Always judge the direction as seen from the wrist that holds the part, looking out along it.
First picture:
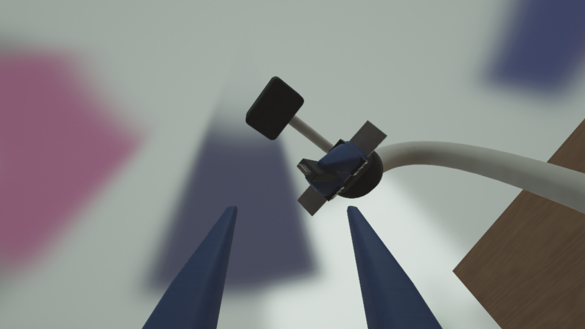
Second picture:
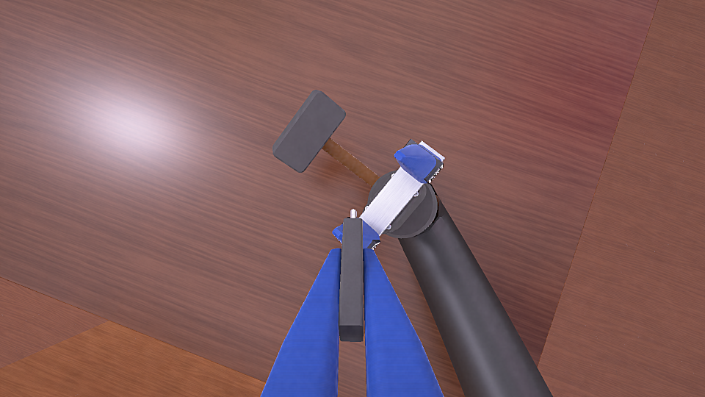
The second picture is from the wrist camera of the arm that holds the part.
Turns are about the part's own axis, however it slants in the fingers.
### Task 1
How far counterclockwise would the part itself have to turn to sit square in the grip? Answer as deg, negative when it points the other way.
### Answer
-1.2
